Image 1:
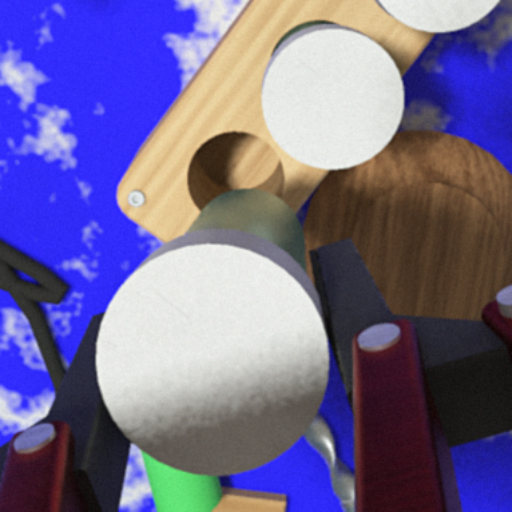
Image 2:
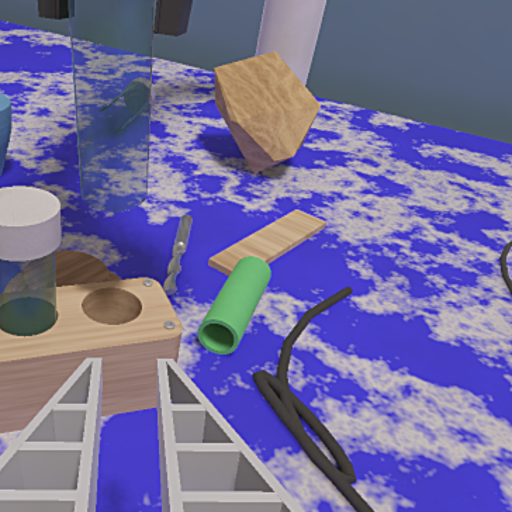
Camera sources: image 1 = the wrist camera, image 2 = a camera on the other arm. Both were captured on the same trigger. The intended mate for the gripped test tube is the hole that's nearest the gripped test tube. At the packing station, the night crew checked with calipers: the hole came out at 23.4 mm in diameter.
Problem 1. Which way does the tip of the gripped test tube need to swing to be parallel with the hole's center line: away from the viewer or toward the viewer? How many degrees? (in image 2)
8° toward

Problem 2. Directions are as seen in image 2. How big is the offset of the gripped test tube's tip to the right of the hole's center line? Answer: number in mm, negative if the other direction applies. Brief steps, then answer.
Tip at (114,194), hole at (112,305)
Gap along the axis ≈ 44.3 mm
Pushed straight in, it lands at (109,299)
Its miss has a component of 2.7 px to the left
Scale that way ≈ 2.57 px/mm
Offset = 2.7 / 2.57 = 1.1 mm
Answer: -1.1

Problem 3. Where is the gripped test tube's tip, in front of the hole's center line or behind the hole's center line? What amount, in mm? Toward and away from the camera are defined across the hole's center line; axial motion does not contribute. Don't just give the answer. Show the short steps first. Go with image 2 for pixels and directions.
Image 2: tip at (114,194), hole at (112,305)
Image 1: tip at (247,244), hole at (235,179)
Let g be the gap along the axis, d the offset away from image 2's camera, and s the offset to the right in image 2
s ≈ -1.0 mm
In image 2 it looks 37.5 mm out along the axis: 0.79 g + 0.61 d = 37.5
In image 1 it looks 3.5 mm across the axis (right is positive): 0.69 d - 0.73 s = 3.5
Solving: g = 44.4 mm, d = 4.0 mm
Answer: 4.0 mm behind

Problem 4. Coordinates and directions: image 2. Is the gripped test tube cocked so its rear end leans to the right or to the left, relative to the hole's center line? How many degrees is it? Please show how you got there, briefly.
Tip at (114,194)
50 mm back along its center line: (111,35)
If it were straight, that would be at (121,28)
The difference has a component of 9.3 px to the left
At about 3.65 px/mm, that's 9.3 / 3.65 = 2.5 mm
Its rear end leans asin(2.5 / 50) = 3° that way, so its tip points to the right
Answer: 3° left

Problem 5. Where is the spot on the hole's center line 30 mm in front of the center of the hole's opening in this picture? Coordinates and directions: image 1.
(232,212)

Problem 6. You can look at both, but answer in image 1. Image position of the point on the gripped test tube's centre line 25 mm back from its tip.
(240,268)

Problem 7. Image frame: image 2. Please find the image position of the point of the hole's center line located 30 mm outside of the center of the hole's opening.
(115,237)

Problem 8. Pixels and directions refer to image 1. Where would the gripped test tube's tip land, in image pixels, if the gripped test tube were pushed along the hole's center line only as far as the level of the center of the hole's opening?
(249,189)
